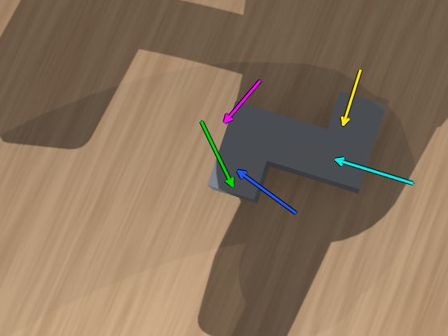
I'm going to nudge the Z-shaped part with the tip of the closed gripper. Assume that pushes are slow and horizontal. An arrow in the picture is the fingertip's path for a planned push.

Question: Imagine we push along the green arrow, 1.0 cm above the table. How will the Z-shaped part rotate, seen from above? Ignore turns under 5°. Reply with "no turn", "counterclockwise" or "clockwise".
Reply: counterclockwise
